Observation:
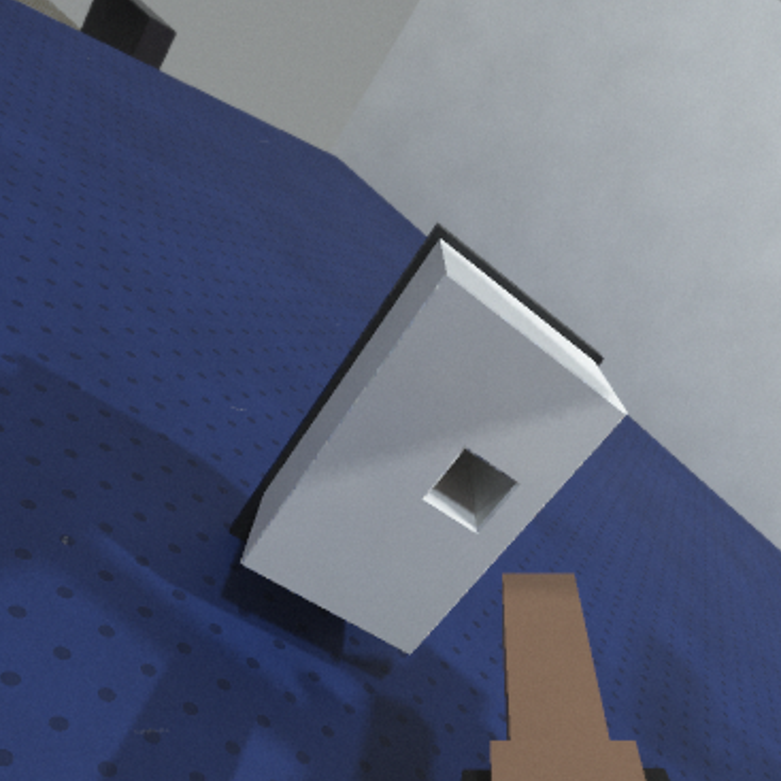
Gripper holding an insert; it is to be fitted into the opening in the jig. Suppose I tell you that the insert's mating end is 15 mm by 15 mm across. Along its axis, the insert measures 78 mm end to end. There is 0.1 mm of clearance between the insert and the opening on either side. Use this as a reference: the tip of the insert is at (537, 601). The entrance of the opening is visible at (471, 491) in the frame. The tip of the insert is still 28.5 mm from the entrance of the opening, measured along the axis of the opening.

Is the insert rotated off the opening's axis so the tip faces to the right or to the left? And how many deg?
4° right

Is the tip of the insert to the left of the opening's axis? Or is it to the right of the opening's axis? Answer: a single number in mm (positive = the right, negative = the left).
+9.6

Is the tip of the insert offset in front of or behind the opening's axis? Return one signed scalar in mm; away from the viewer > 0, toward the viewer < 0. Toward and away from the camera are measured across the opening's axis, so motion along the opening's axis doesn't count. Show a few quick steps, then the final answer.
Tip at (537, 601), opening at (471, 491)
Gap along the axis ≈ 28.5 mm
Pushed straight in, it lands at (520, 534)
Its miss has a component of 52.3 px away from the viewer
Scale that way ≈ 3.61 px/mm
Offset = 52.3 / 3.61 = 14.5 mm
Final answer: +14.5

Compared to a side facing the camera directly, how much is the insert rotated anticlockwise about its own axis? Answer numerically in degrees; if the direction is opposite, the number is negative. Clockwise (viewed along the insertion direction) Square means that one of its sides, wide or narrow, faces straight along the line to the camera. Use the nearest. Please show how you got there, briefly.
Across its tip, its midline runs from (505, 602) to (568, 601)
Square to the camera, that would run from (506, 605) to (568, 598)
So it's rolled about 7° clockwise
Final answer: -7

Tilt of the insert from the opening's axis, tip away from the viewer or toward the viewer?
Away

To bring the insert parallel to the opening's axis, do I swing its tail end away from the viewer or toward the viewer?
Away
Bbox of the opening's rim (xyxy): [426, 449, 516, 530]
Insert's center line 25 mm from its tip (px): (545, 673)
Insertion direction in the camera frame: [-0.06, -0.54, 0.84]
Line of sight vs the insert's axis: 32°
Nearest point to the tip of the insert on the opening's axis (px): (480, 555)
